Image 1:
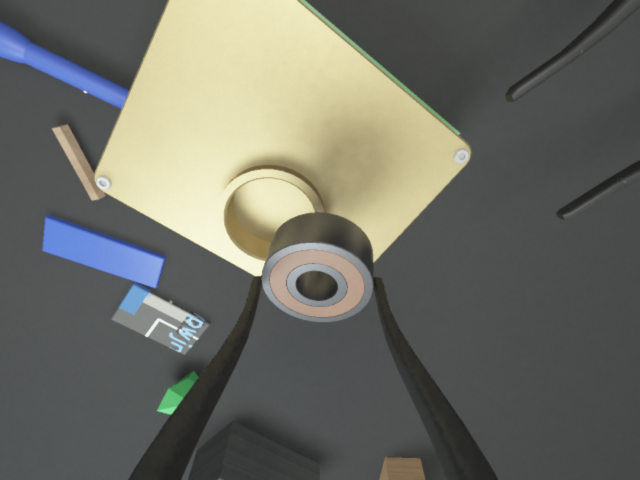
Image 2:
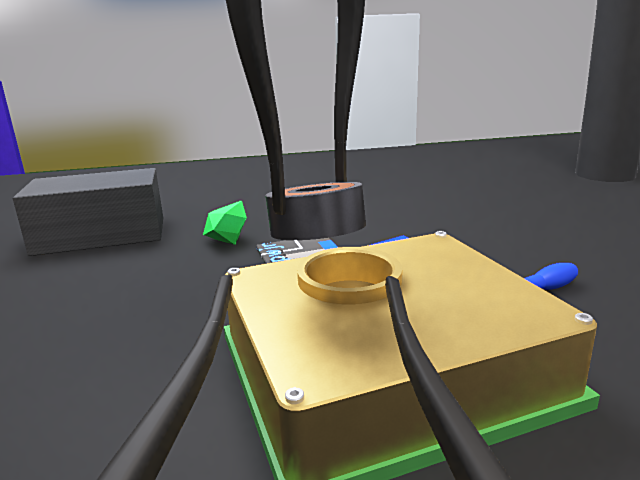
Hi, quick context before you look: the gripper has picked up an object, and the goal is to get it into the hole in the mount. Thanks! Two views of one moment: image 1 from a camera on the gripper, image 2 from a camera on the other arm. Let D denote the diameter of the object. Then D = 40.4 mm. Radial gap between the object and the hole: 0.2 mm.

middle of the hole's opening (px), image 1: (271, 222)
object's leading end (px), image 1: (321, 254)
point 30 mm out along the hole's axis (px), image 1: (261, 257)
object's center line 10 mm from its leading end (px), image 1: (318, 272)
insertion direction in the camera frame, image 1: [0.00, -0.50, 0.86]
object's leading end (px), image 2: (318, 229)
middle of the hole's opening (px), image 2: (349, 267)
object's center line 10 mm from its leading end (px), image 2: (315, 206)
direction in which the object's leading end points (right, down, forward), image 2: [0.11, 0.98, 0.19]
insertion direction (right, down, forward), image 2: [0.04, 0.93, 0.36]
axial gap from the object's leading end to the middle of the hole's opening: 26.7 mm
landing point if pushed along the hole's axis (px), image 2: (320, 285)
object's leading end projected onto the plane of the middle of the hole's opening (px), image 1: (321, 224)
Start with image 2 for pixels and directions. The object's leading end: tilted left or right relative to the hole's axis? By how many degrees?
5 degrees right
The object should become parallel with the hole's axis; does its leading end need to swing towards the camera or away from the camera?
away
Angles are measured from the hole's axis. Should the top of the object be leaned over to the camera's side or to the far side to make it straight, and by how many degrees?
To the camera's side, 10 degrees.
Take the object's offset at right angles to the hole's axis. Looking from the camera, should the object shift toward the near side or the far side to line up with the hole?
Far side
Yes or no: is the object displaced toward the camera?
Yes
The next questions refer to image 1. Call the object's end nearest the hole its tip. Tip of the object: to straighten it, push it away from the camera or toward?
Away
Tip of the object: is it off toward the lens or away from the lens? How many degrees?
Toward the lens, 10°
